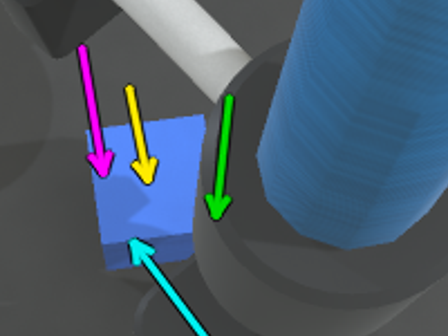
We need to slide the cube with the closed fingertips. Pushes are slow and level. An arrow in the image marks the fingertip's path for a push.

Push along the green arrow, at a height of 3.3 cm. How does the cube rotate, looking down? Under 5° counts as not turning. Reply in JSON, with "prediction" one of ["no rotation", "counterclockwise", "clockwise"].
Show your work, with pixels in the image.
The push goes from (229, 97) to (216, 215).
In the image, it goes mostly down.
The center of mass is at (153, 195). Projected to the push's height, it's at (153, 188).
The push's line passes right of the center of mass.
Pushing down, right of the center of mass, turns it clockwise.
Answer: {"prediction": "clockwise"}
